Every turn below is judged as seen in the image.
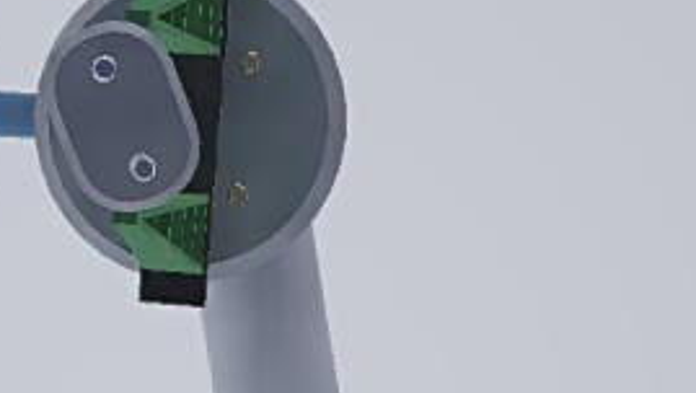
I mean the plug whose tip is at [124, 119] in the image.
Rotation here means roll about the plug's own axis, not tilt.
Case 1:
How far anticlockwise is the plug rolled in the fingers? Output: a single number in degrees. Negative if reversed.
25.8
